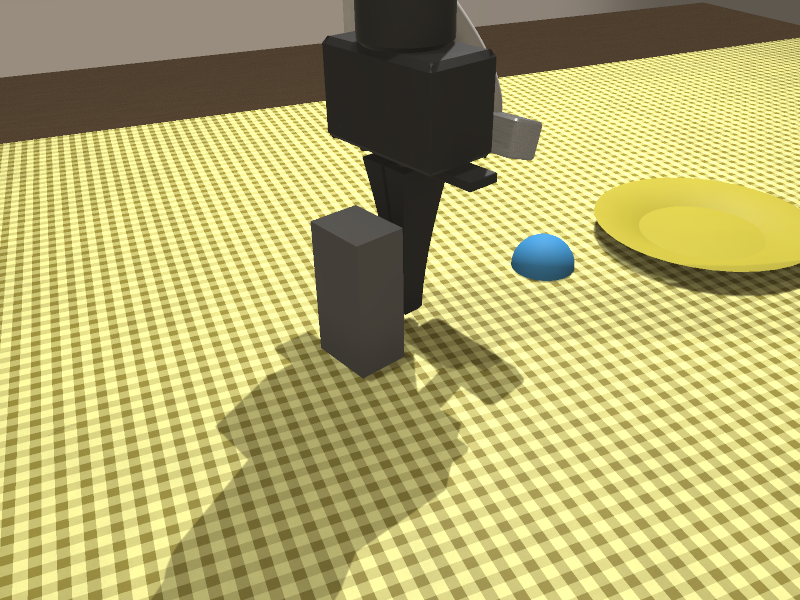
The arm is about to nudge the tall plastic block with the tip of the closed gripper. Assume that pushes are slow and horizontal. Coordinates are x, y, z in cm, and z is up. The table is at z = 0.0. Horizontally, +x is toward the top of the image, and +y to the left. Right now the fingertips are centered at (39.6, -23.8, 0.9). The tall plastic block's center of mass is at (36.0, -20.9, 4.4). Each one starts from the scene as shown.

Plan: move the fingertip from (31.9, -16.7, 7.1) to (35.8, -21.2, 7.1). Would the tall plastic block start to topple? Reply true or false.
true

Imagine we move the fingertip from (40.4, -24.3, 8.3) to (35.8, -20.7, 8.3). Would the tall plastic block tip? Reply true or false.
true

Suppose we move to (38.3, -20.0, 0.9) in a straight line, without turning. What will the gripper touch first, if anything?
The tall plastic block

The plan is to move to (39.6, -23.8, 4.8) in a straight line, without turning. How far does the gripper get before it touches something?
All the way
